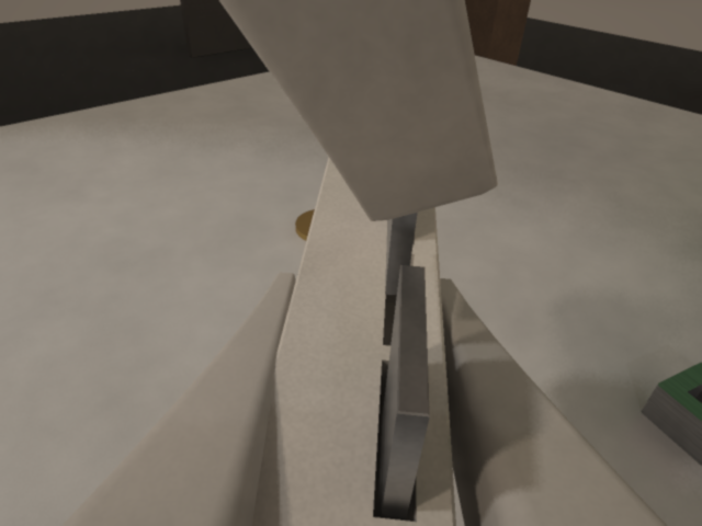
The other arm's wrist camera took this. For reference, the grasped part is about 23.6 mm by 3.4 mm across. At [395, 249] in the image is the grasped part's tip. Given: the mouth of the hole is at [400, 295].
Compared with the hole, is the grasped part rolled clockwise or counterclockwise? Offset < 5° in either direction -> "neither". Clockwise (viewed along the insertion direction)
neither
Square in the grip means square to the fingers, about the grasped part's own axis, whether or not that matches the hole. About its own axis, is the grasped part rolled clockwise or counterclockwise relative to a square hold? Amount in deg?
0°
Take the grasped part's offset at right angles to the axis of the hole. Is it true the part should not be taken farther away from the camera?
No
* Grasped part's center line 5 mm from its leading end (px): [398, 227]
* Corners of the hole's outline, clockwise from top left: [387, 252], [414, 254], [415, 348], [382, 345]
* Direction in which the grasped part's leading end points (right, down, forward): [-0.03, 0.76, 0.65]
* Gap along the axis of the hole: 12 mm
